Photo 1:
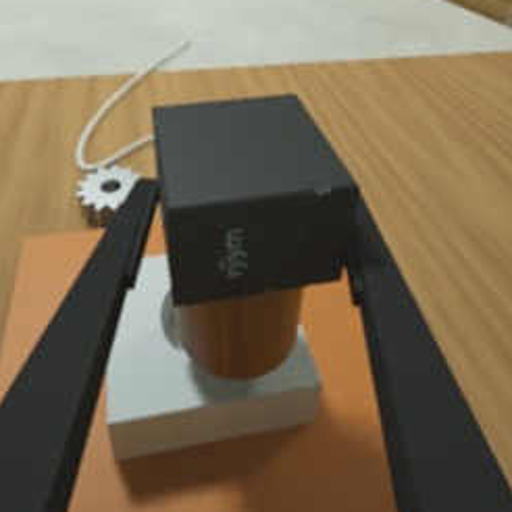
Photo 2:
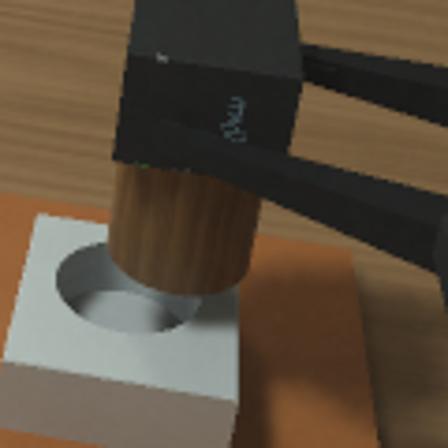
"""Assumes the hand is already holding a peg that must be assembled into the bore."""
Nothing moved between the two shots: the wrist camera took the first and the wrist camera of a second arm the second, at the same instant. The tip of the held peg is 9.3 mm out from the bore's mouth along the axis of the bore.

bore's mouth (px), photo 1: [217, 311]
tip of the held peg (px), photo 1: [236, 318]
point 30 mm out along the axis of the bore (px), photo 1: [220, 233]
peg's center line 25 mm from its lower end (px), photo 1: [239, 248]
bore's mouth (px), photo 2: [127, 285]
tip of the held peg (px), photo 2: [178, 249]
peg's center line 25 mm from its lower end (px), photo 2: [194, 150]
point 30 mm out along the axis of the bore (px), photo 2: [146, 167]
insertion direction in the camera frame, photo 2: [-0.10, 0.90, 0.42]
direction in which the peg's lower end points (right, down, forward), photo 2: [-0.09, 0.89, 0.44]
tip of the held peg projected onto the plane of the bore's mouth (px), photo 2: [171, 285]
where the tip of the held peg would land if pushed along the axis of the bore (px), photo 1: [234, 341]
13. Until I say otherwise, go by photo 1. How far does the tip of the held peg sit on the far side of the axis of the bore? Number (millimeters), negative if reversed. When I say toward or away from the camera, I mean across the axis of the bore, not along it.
-8.4
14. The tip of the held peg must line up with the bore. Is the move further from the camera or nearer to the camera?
further
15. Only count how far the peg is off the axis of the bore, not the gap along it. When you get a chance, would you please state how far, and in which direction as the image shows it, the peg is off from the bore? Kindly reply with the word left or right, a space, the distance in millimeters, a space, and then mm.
right 5.2 mm
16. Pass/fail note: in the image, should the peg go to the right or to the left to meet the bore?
To the left
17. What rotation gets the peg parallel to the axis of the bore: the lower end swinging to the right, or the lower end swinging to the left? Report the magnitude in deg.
1° left
